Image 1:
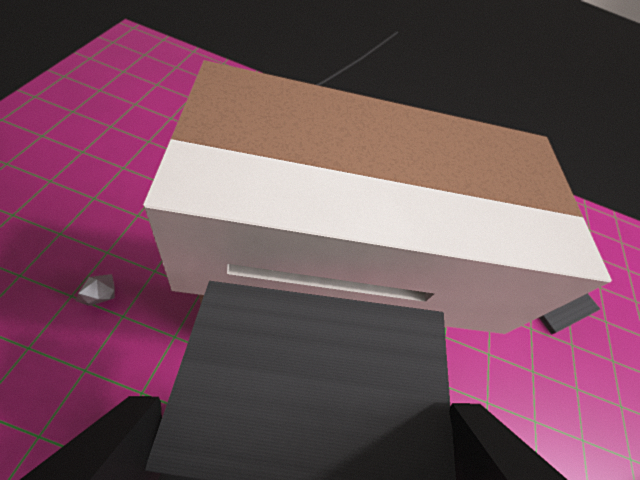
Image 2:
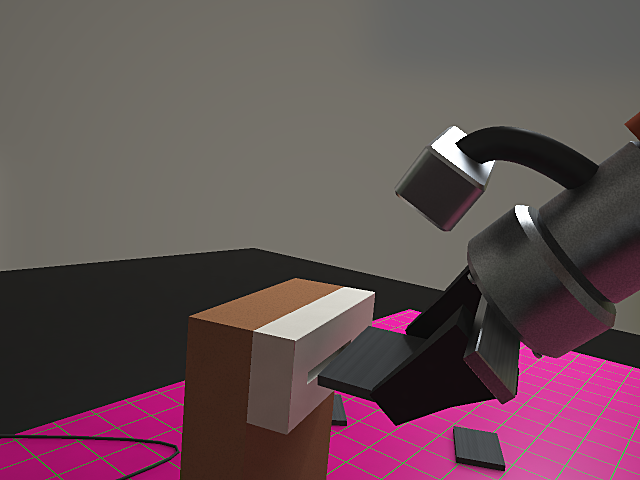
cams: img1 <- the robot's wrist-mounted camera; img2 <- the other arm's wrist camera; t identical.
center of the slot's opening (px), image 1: (333, 284)
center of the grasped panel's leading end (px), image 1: (324, 300)
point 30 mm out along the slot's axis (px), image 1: (329, 394)
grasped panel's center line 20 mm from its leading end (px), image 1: (313, 380)
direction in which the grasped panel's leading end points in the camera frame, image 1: [0.13, -0.82, 0.56]
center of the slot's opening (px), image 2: (331, 359)
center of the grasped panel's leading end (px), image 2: (344, 352)
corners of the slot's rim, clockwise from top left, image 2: (308, 372), (351, 339), (350, 349), (306, 384)
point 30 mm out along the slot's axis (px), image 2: (385, 372)
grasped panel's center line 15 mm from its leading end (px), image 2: (371, 359)
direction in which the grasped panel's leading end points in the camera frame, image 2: [-0.88, -0.14, 0.45]
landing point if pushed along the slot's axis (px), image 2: (329, 349)
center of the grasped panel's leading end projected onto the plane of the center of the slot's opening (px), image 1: (325, 271)
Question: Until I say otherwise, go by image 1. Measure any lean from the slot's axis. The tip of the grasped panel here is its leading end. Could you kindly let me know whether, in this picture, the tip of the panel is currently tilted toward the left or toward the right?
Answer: The tip is tilted toward the right.
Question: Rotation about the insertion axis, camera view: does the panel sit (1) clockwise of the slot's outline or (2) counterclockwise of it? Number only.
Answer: 2
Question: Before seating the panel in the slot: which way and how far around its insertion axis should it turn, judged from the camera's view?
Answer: clockwise 10°
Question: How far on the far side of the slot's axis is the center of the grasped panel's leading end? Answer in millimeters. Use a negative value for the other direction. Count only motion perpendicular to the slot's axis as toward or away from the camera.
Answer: -7.6
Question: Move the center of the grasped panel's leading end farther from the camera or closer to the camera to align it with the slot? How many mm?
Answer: 7.6 mm farther
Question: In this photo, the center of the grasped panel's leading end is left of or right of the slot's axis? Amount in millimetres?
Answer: 2.3 mm left
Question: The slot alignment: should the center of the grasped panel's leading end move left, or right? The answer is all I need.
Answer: right
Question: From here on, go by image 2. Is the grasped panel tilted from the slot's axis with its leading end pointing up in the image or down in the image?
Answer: up
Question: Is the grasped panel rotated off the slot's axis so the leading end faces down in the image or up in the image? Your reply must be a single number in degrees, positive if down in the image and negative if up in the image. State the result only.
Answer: -2
